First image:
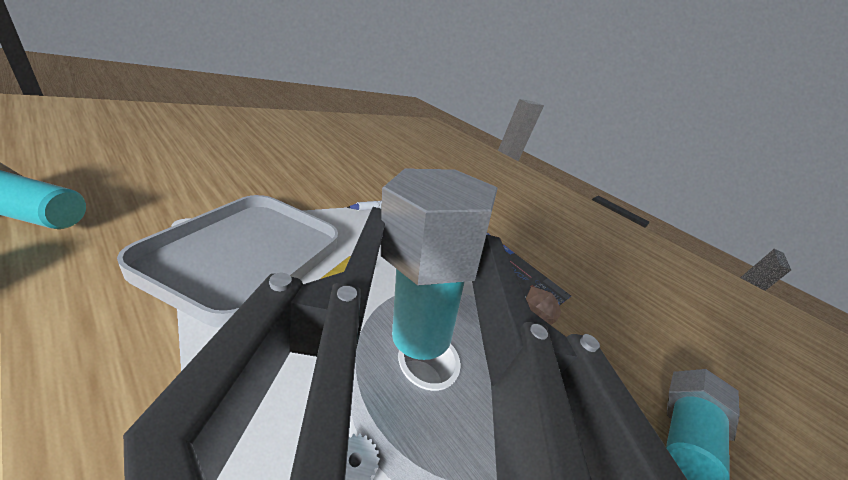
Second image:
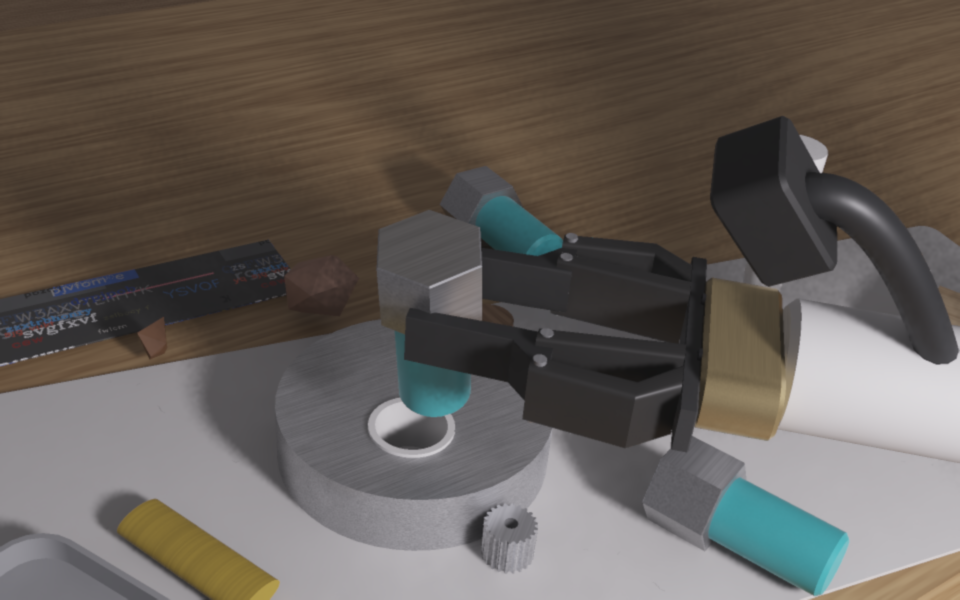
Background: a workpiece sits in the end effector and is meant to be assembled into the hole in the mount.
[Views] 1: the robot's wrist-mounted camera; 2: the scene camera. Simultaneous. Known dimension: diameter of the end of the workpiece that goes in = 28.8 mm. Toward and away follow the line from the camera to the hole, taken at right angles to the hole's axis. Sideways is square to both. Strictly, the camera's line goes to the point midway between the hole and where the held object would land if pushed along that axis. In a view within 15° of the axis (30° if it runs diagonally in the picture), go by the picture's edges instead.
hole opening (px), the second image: [411, 424]
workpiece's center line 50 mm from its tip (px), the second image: [431, 303]
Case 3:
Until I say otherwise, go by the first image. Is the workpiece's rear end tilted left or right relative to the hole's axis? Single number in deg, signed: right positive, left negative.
-10
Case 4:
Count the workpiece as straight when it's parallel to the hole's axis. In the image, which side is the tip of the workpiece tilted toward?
Right
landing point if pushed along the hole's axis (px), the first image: [406, 372]
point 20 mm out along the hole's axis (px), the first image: [440, 336]
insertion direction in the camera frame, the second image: [-0.07, 0.82, 0.57]
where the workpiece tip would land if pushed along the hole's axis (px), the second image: [431, 450]
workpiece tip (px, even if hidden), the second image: [435, 392]
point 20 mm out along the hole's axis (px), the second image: [413, 389]
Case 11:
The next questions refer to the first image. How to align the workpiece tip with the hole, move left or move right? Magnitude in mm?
right, 9 mm
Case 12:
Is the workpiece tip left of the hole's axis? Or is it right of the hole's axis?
left
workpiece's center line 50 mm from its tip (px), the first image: [433, 252]
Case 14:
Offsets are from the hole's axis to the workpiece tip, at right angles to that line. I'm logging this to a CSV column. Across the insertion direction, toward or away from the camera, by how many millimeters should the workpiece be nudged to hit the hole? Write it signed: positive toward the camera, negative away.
-16
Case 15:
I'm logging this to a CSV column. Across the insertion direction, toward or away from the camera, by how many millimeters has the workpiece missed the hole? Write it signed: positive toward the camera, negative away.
16
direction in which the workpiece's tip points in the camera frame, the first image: [-0.10, 0.83, 0.55]
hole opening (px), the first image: [430, 358]
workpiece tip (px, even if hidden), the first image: [421, 336]
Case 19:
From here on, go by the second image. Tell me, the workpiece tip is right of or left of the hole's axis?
right
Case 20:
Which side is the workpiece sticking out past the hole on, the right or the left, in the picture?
right
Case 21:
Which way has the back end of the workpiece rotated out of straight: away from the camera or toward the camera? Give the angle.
Toward the camera, 9°
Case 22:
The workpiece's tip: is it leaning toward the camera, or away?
away
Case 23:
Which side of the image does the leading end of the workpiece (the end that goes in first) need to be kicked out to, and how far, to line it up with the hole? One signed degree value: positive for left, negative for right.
4°
